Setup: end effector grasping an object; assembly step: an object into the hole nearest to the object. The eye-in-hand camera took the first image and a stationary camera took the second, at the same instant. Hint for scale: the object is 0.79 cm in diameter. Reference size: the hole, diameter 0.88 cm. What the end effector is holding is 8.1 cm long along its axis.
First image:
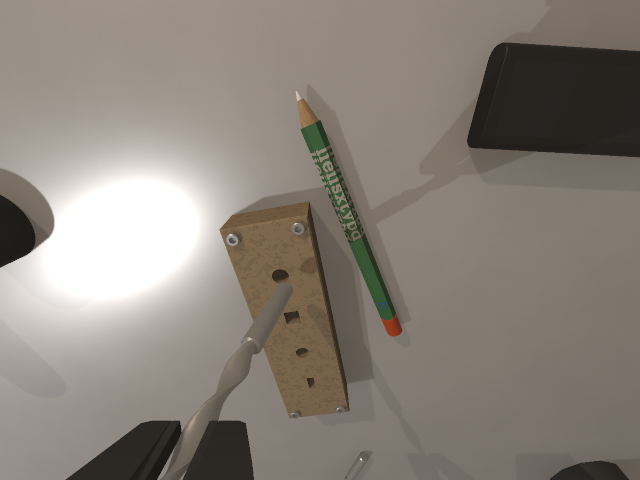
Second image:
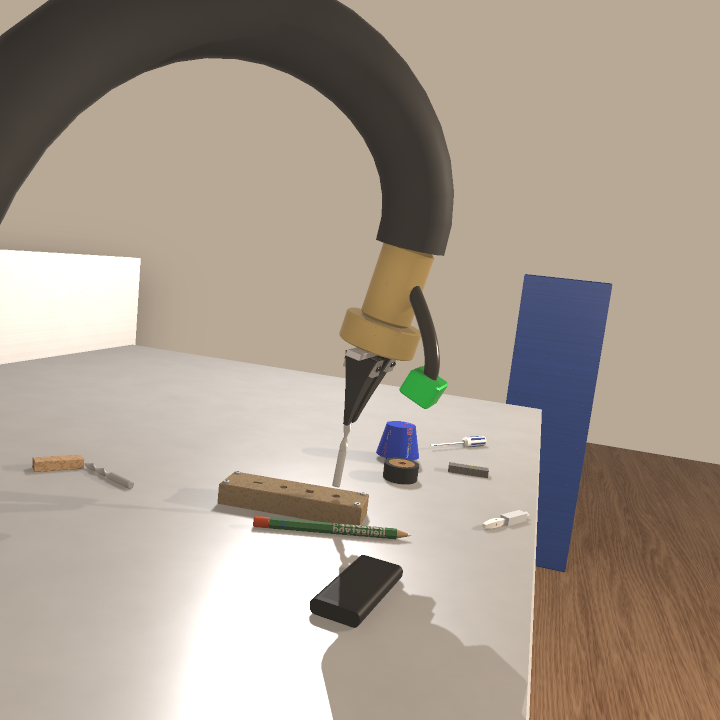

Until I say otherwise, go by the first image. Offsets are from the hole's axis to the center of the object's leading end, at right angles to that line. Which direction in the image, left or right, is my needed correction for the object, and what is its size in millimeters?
Left, 3.7 mm
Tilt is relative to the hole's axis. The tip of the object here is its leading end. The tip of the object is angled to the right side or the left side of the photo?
It is angled to the right side.
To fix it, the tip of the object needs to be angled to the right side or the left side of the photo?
It needs to be angled to the left side.
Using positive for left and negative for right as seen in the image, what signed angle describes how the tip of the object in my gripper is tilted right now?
-13°
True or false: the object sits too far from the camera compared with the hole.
False
